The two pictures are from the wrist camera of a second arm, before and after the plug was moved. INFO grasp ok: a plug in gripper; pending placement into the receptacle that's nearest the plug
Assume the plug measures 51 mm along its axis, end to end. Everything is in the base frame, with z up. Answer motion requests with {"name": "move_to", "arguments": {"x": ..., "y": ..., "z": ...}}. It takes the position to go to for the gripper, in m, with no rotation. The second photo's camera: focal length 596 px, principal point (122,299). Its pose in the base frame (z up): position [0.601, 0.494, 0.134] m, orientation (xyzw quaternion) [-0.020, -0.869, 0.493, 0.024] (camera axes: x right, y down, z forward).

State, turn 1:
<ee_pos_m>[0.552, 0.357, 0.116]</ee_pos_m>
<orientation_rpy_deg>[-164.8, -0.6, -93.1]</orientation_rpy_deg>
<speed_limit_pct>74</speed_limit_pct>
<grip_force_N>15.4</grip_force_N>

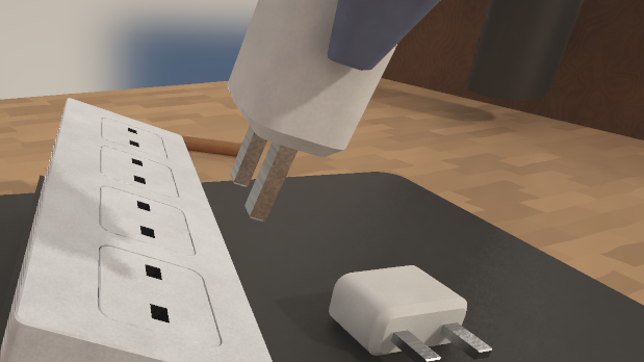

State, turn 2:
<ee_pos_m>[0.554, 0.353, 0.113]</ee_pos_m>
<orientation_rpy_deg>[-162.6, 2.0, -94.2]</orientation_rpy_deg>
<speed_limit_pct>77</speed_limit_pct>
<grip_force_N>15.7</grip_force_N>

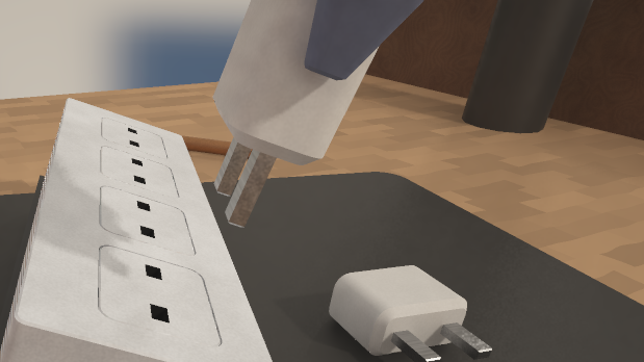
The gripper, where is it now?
[0.554, 0.353, 0.113]
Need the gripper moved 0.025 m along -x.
{"name": "move_to", "arguments": {"x": 0.529, "y": 0.353, "z": 0.113}}
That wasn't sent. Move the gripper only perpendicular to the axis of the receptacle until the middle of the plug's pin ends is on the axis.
{"name": "move_to", "arguments": {"x": 0.563, "y": 0.355, "z": 0.116}}
